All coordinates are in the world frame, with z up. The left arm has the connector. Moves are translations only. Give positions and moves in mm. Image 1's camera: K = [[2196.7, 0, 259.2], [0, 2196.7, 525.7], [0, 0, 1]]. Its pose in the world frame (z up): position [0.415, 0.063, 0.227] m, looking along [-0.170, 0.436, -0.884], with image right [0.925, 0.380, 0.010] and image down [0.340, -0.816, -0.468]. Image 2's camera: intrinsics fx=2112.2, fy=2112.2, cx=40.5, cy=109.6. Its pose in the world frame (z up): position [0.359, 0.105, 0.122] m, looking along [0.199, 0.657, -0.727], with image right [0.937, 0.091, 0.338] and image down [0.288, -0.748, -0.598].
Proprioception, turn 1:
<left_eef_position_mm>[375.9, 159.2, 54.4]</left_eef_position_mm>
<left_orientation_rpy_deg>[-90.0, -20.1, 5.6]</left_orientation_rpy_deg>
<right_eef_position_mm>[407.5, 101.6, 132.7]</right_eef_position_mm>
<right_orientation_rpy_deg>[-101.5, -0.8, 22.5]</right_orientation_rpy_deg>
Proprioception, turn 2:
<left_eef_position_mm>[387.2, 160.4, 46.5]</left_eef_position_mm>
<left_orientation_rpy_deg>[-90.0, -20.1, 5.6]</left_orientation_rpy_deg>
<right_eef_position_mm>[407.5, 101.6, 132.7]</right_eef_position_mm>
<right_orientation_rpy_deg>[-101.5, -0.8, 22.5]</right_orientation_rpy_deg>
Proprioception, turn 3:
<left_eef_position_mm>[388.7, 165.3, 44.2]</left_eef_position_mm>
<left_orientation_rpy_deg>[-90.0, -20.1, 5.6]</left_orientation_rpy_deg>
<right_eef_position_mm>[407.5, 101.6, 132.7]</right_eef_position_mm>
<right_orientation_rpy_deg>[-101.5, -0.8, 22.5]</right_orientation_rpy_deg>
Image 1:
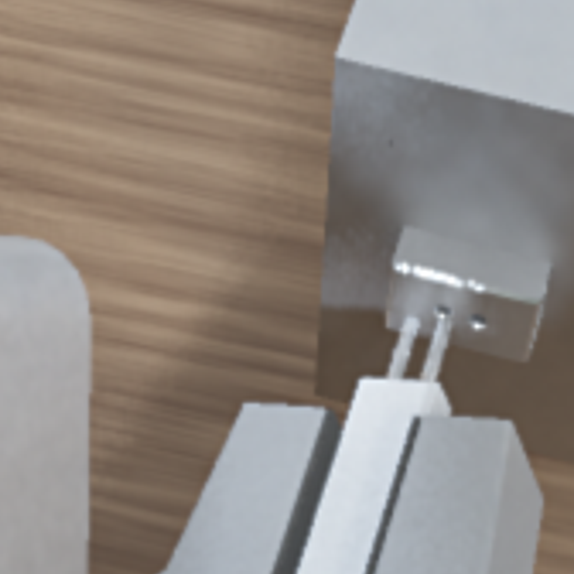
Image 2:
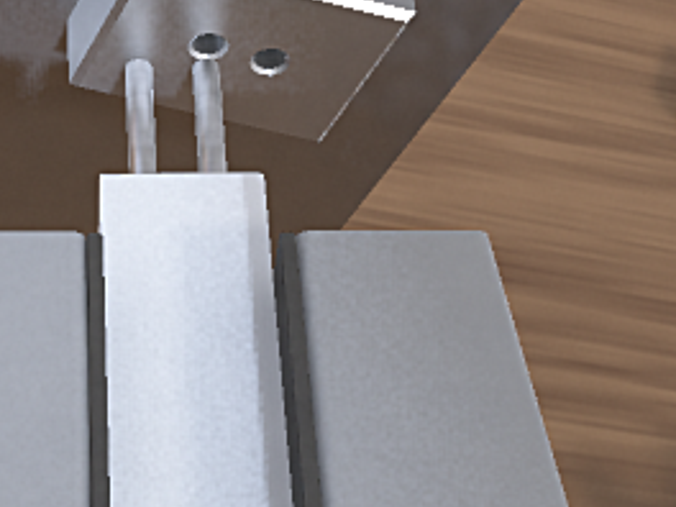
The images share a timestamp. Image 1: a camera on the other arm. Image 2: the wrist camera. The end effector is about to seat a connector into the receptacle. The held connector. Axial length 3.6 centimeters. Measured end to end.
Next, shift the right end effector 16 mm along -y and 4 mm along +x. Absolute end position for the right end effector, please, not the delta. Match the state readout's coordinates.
[411.5, 85.6, 132.7]

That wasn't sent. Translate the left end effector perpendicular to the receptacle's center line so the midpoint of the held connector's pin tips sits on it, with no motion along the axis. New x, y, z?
[391.6, 165.6, 46.2]

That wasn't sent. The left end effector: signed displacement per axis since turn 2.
[1.5, 4.9, -2.3]

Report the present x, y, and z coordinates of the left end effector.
[388.7, 165.3, 44.2]
